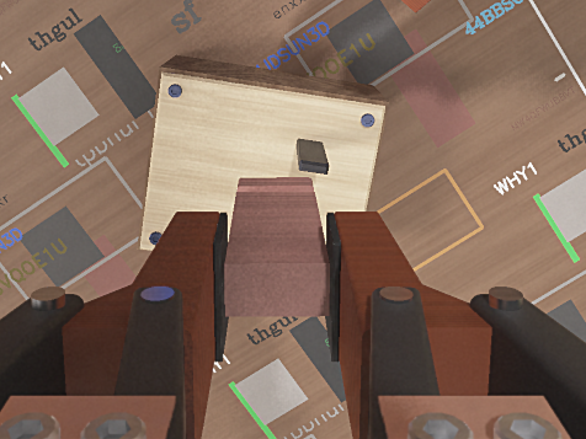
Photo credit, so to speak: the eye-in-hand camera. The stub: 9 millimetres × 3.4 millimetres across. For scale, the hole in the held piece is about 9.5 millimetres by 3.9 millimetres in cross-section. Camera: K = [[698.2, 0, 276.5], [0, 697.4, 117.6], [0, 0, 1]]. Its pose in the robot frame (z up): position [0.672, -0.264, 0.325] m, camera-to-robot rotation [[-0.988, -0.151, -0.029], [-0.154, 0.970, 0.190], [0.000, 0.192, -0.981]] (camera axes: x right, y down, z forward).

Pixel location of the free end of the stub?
(314, 168)
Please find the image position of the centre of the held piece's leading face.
(275, 202)
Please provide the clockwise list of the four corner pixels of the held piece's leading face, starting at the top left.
(238, 177), (312, 176), (311, 226), (238, 226)
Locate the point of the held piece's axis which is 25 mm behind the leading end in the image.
(276, 236)
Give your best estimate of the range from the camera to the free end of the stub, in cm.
21.2 cm
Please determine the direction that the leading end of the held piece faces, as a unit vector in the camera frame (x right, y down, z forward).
[-0.01, -0.19, 0.98]
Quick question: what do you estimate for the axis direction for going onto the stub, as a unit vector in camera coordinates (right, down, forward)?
[0.00, -0.19, 0.98]
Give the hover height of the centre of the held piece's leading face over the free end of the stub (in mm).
28 mm
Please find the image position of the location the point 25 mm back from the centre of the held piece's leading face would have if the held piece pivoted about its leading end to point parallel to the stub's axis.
(275, 235)
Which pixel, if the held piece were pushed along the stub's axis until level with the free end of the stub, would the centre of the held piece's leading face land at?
(275, 173)
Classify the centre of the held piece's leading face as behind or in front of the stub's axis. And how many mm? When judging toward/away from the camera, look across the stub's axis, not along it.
behind, 1 mm
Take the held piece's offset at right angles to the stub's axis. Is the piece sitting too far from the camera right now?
Yes
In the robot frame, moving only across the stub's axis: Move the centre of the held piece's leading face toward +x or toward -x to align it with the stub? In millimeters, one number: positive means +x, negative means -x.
-11
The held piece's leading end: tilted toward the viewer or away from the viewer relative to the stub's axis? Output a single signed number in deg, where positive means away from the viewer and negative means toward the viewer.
0
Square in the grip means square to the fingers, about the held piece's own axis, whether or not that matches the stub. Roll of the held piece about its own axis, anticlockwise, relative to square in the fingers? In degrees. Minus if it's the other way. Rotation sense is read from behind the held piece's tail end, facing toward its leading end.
0
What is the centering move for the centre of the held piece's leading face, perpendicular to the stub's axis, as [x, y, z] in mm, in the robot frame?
[-11.2, -3.6, 0.0]
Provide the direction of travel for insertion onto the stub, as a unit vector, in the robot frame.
[0.00, 0.00, -1.00]
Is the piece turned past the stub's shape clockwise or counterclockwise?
counterclockwise
